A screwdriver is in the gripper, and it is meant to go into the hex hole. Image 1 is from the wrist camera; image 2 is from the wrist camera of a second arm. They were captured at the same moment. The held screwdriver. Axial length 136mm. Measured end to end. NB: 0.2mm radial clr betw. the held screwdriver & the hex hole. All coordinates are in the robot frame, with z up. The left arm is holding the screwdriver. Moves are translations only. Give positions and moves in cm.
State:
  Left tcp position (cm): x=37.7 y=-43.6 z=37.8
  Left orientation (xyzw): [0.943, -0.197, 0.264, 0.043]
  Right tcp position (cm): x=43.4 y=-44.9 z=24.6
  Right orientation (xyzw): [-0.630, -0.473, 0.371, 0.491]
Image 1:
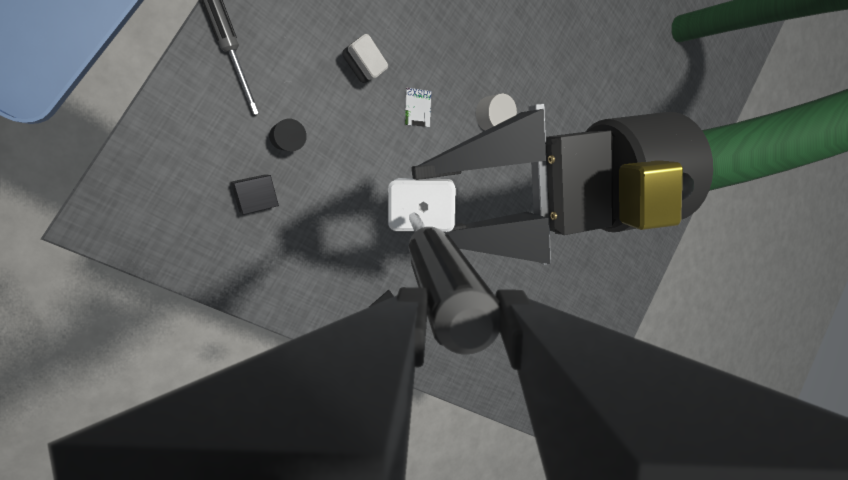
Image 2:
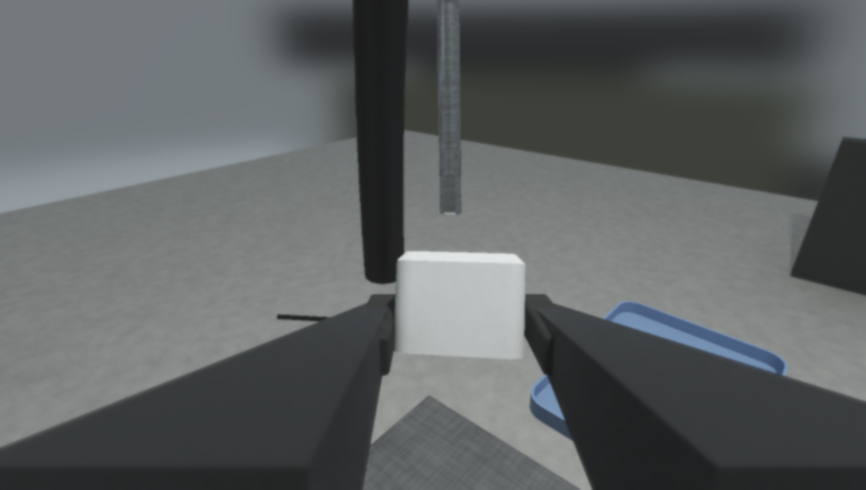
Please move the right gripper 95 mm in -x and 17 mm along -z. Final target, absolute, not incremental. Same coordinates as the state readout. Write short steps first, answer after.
Now at x=43.4 y=-44.9 z=24.6
Move by x=-9.5 y=0.0 z=-1.7
x: 43.4 - 9.5 = 33.9
y: -44.9 + 0.0 = -44.9
z: 24.6 - 1.7 = 22.9
Final answer: x=33.9 y=-44.9 z=22.9
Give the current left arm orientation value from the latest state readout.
[0.943, -0.197, 0.264, 0.043]
